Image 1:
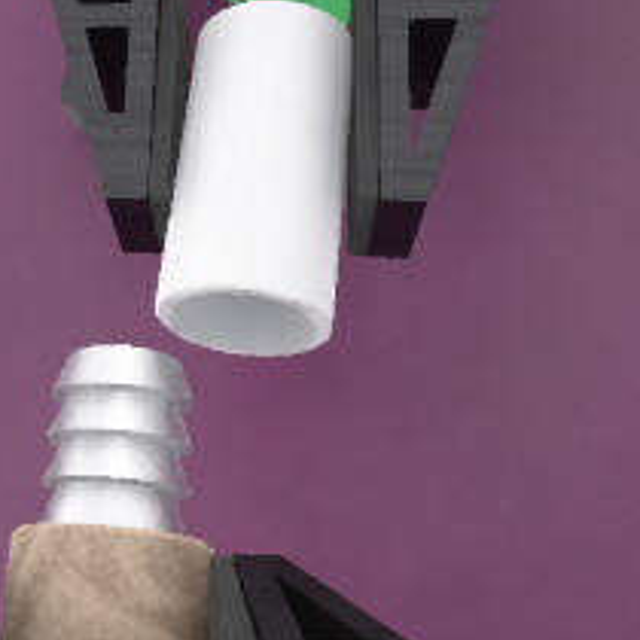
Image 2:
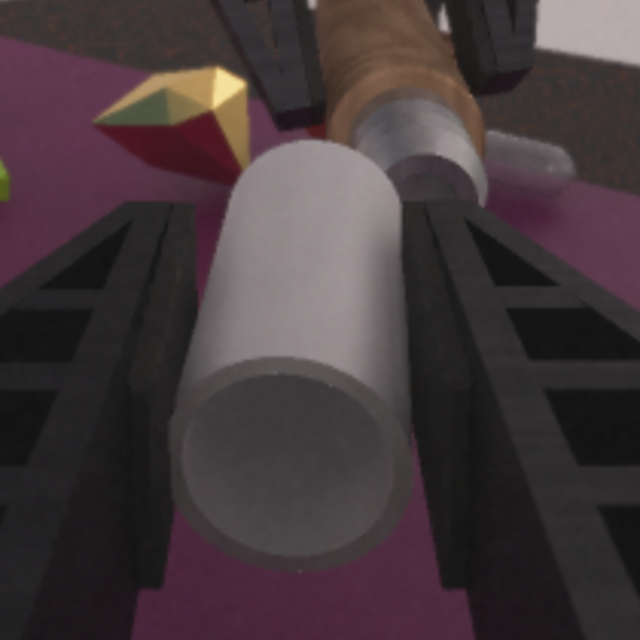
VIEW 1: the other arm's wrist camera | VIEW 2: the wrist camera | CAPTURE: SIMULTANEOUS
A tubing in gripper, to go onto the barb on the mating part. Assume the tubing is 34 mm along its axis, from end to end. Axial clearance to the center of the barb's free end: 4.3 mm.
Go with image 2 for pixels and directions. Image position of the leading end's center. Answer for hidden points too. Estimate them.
(315, 219)
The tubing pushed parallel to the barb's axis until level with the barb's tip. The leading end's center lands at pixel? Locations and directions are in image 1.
(240, 365)
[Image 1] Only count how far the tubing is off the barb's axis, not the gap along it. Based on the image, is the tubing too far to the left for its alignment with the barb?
No
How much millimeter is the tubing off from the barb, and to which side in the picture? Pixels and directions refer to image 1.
11 mm to the right
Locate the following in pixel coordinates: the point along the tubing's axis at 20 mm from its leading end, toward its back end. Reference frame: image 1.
(262, 153)
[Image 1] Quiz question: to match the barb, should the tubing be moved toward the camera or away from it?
Away from it
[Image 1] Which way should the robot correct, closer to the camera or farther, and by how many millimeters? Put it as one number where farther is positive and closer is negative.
+1 mm
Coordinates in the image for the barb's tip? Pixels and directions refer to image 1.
(124, 362)
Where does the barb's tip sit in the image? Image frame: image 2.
(425, 205)
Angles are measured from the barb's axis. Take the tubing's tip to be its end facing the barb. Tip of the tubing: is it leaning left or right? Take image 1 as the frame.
Left.
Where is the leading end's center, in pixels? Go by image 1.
(241, 324)
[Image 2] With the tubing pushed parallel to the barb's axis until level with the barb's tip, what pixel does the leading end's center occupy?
(314, 201)
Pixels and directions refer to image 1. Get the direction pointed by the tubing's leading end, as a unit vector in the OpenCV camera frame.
[-0.18, 0.89, -0.42]
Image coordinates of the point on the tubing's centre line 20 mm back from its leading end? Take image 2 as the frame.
(300, 344)
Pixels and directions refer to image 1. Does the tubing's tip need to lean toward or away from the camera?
It needs to lean away from the camera.
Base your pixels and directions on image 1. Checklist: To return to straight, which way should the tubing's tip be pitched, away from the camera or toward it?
The tip should be pitched 4° away from the camera.
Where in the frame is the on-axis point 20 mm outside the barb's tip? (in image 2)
(453, 304)
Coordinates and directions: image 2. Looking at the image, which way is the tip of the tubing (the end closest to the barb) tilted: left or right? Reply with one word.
right
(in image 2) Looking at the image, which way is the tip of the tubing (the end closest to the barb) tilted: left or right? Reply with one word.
right
